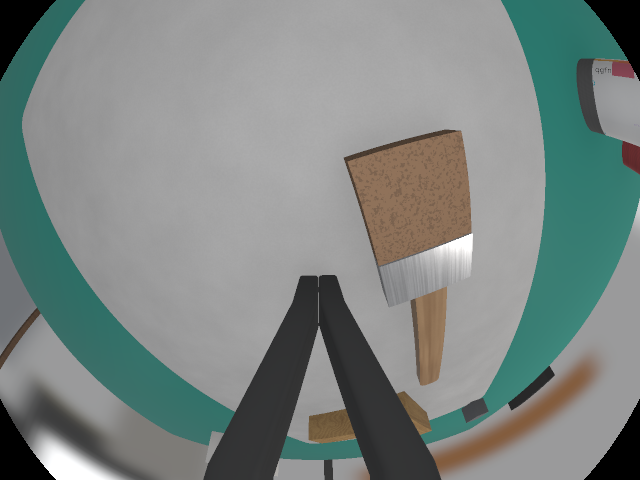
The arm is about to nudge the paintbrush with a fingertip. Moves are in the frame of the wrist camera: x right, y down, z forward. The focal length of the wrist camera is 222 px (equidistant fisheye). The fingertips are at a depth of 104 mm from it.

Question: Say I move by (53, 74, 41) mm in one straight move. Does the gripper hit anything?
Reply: No.

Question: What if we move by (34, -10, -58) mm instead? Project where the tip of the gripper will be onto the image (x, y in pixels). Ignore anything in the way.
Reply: (456, 298)

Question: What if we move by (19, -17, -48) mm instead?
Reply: (389, 267)
